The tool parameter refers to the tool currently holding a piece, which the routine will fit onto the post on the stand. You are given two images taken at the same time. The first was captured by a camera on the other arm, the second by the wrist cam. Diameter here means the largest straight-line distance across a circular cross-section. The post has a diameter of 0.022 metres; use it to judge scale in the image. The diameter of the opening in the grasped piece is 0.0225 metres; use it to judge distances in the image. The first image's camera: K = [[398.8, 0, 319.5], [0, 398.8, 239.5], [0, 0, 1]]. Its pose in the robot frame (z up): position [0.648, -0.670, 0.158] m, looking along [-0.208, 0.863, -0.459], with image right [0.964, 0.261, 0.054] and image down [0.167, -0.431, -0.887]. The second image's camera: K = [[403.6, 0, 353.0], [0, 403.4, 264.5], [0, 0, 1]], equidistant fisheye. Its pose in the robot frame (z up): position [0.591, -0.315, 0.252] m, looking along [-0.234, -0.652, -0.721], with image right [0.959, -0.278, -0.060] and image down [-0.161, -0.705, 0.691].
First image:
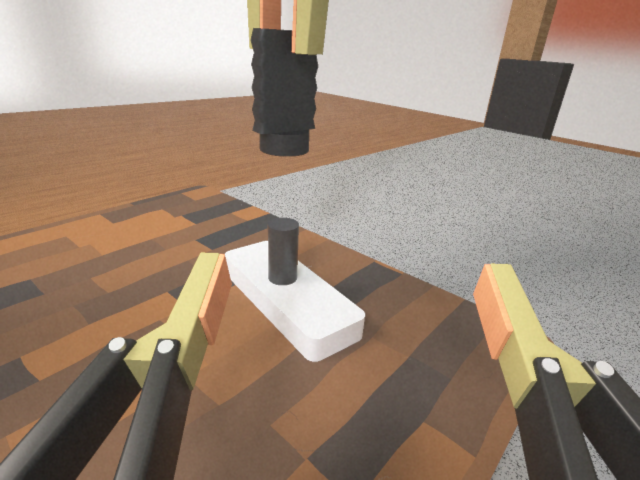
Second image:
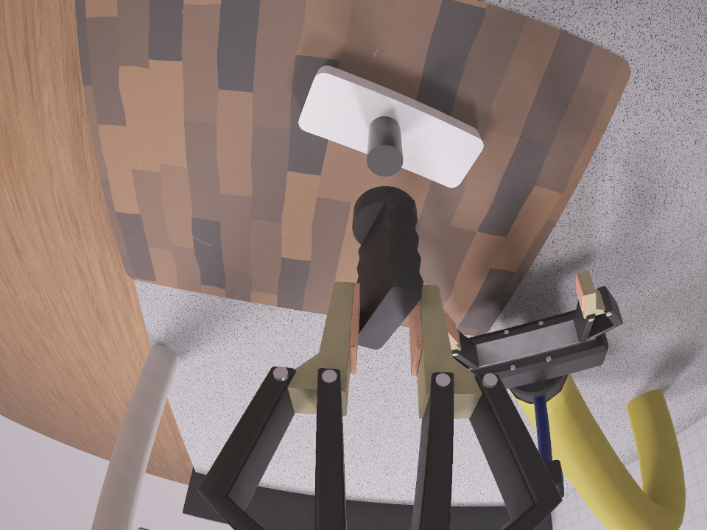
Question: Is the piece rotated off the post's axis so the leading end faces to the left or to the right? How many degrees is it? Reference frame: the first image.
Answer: 0 degrees
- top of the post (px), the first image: (283, 223)
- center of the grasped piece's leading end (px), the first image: (284, 149)
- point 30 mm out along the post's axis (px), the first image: (284, 183)
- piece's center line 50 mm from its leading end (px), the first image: (285, 65)
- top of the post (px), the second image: (384, 161)
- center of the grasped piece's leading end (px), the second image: (385, 212)
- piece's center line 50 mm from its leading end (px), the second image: (385, 285)
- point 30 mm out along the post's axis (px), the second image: (385, 187)
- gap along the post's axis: 52.3 mm
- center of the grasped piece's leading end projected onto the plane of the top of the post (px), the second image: (384, 161)
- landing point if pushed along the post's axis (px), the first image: (283, 223)
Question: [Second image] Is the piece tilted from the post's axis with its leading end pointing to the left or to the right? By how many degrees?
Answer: 0 degrees
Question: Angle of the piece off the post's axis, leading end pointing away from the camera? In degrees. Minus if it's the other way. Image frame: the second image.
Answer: 0
